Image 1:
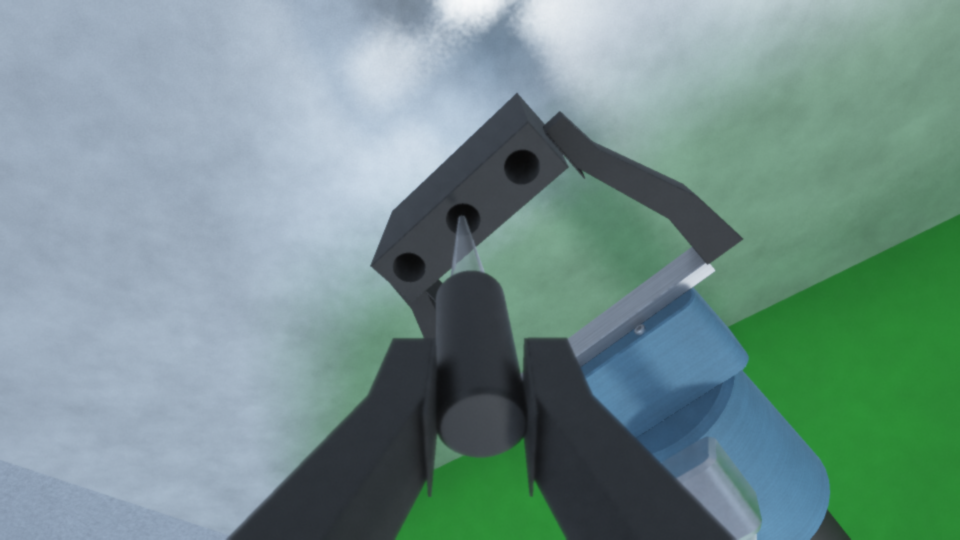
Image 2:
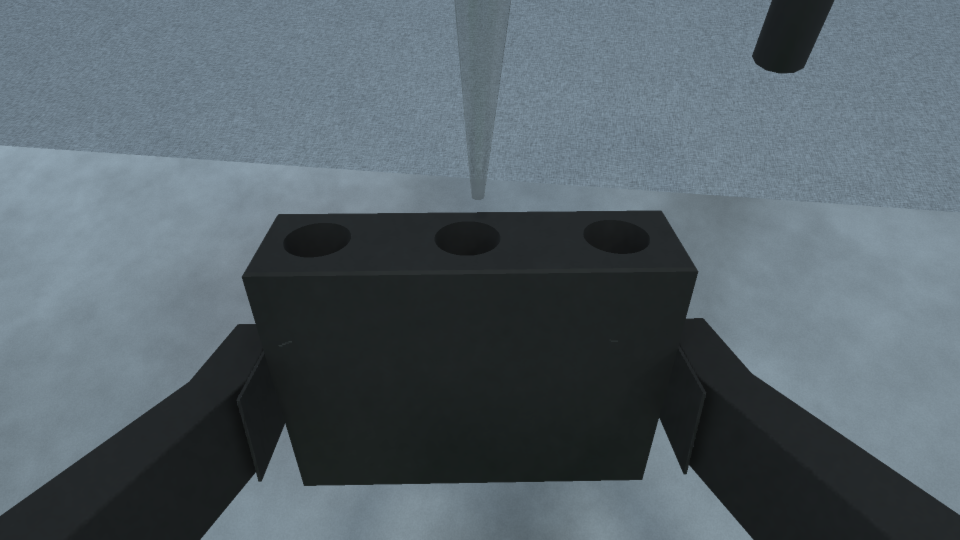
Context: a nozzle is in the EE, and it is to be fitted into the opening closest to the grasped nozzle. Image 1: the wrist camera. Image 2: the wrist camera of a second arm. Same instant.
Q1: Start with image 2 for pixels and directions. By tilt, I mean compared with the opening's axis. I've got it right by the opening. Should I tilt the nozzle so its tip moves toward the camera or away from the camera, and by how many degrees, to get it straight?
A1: Tip toward the camera, 4°
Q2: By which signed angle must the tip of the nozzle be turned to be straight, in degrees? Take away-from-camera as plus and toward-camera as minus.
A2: -4°
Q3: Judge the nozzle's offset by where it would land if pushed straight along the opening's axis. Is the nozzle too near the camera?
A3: No
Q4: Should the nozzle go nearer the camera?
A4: Yes
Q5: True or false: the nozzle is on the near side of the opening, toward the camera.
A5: False
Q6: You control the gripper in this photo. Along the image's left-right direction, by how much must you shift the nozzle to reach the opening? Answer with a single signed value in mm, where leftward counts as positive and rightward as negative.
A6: +2 mm
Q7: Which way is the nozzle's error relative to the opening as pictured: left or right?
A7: Right
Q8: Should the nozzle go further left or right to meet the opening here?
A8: left
